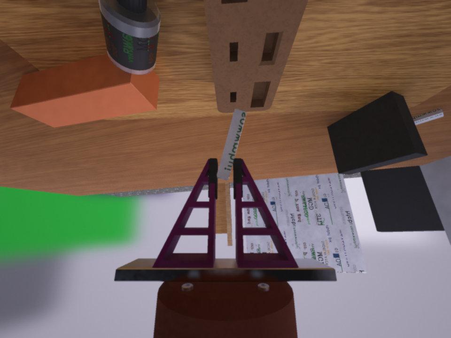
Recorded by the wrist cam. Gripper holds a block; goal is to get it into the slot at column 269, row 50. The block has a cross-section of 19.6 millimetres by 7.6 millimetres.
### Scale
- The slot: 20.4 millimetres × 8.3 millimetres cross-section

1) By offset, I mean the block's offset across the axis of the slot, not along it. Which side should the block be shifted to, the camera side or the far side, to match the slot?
The camera side, 3 mm.
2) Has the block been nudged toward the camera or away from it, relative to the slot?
Away from it
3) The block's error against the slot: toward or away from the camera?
Away
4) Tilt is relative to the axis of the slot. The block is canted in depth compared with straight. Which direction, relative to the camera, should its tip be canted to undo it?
Away from the camera
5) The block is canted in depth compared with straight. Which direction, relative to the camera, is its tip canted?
Toward the camera
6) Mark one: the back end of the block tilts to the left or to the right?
left
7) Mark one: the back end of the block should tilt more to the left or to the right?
right
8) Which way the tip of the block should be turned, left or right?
It should be turned to the left.
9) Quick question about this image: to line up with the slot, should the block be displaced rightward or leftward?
It should be displaced rightward.
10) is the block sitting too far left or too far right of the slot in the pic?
too far left
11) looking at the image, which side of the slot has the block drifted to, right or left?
left
